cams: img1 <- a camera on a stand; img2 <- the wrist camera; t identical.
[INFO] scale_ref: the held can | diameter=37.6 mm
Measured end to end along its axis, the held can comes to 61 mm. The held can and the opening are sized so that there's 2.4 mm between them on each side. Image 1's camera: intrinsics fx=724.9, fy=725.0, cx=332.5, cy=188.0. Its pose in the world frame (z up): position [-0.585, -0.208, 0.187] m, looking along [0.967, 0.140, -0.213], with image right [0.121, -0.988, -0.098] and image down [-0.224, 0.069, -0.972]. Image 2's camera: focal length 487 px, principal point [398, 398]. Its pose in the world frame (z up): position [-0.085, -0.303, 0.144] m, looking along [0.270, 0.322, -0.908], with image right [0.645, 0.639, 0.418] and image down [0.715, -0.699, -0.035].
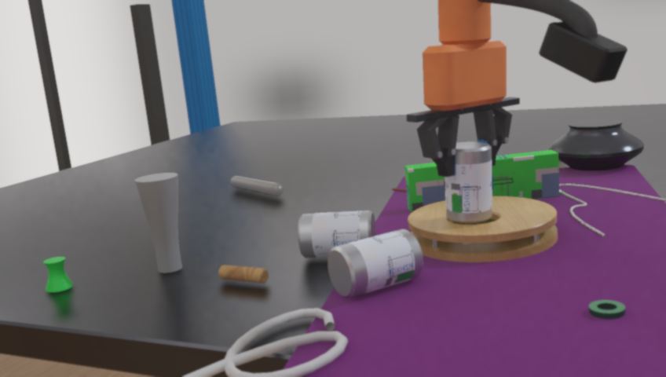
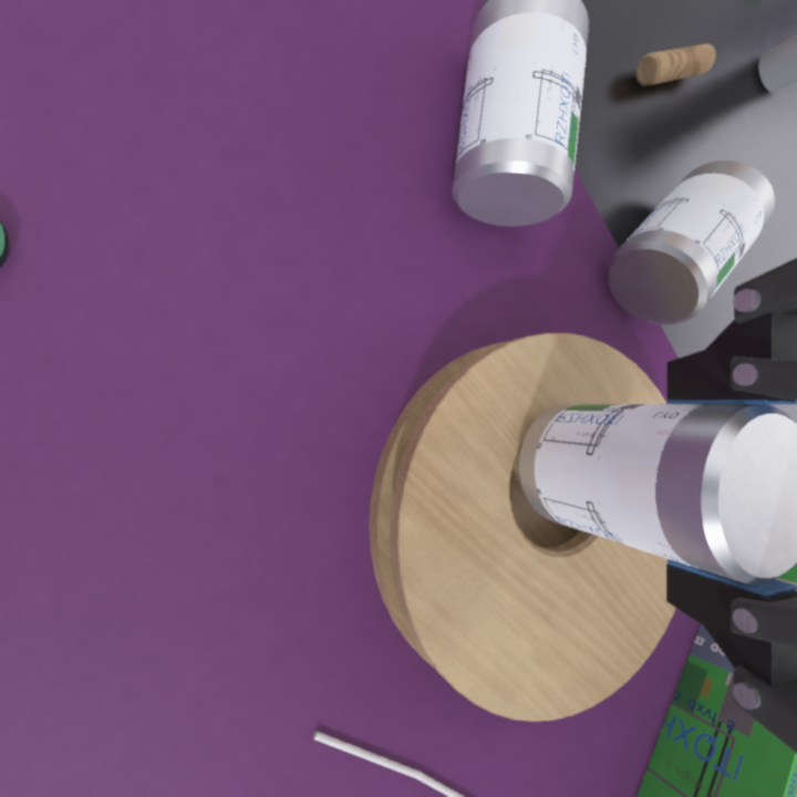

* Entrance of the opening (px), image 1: [473, 217]
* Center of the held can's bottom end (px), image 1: [469, 217]
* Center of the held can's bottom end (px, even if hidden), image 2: [563, 462]
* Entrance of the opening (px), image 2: [565, 486]
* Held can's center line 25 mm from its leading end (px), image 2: [627, 472]
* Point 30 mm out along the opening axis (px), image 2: [646, 501]
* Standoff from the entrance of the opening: 0.0017 m
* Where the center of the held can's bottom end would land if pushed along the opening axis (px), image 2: [559, 462]
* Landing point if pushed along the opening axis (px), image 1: [469, 219]

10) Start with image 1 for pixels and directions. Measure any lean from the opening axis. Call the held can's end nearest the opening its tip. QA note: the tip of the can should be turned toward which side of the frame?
Right

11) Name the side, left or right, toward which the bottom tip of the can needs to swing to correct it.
right

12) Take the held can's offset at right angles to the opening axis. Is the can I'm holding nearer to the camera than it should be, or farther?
It's nearer than it should be.

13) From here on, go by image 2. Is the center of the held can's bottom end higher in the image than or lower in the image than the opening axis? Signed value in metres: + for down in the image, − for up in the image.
-0.0076

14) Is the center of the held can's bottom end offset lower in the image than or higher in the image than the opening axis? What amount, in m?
0.0076 m higher
